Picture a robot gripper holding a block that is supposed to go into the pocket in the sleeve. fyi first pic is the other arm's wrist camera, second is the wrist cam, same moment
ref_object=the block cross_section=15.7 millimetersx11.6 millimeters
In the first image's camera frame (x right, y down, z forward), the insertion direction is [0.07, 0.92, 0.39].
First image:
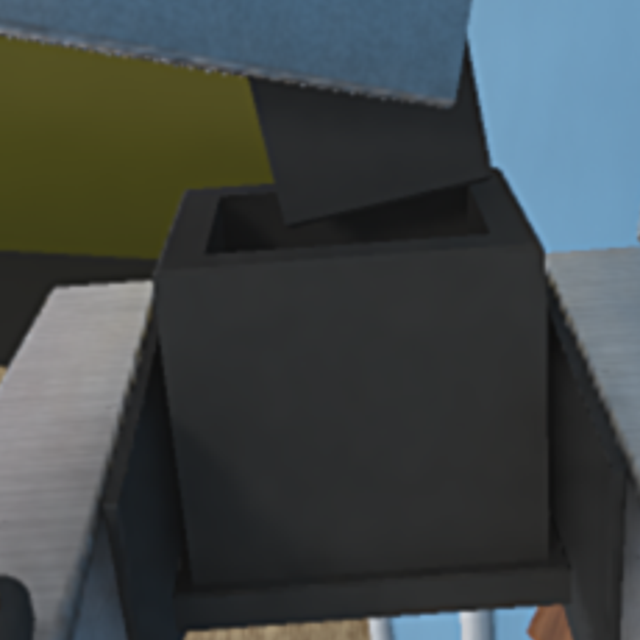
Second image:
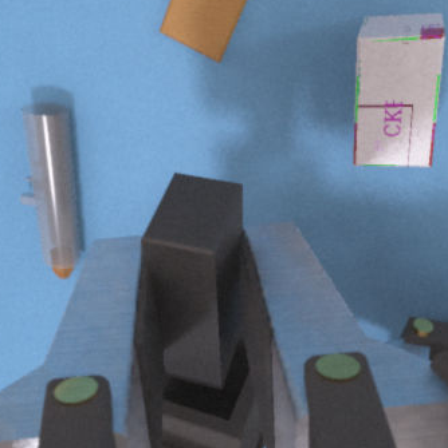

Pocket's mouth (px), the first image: [345, 213]
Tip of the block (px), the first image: [383, 187]
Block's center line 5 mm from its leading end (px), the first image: [369, 124]
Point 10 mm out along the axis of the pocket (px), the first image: [335, 82]
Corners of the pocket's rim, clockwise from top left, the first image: [219, 196], [466, 178], [490, 234], [203, 254]
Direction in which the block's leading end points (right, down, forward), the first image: [0.22, 0.90, 0.38]
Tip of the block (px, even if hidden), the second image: [205, 351]
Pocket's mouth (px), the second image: [207, 368]
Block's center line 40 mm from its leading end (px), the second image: [193, 214]
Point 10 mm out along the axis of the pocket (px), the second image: [208, 336]
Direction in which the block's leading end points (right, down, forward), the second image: [0.06, 0.63, 0.78]
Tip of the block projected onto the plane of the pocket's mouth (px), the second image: [205, 355]
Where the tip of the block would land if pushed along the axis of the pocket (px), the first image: [384, 205]

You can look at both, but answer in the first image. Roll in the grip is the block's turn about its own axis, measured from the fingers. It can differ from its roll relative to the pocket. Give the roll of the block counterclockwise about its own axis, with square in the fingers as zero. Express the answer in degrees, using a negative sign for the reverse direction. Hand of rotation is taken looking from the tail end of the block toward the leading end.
-21.8

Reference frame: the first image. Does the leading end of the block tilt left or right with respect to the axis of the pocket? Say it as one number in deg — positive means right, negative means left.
8.9

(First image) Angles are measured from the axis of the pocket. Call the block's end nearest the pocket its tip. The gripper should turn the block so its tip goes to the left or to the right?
So the tip goes to the left.

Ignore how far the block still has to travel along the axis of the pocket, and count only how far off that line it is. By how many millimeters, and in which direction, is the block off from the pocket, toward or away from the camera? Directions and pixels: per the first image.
1.6 mm away from the camera

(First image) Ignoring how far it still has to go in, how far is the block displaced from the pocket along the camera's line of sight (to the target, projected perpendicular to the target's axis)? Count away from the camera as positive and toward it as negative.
+1.6 mm

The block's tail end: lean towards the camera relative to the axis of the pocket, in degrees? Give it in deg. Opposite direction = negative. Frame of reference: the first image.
-0.2

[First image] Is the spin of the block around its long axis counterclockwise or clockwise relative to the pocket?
Counterclockwise

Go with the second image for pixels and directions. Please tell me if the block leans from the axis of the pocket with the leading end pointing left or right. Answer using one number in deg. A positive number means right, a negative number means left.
3.3

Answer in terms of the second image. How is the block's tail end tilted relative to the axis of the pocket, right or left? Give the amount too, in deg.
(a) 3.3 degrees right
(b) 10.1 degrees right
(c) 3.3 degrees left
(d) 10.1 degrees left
c
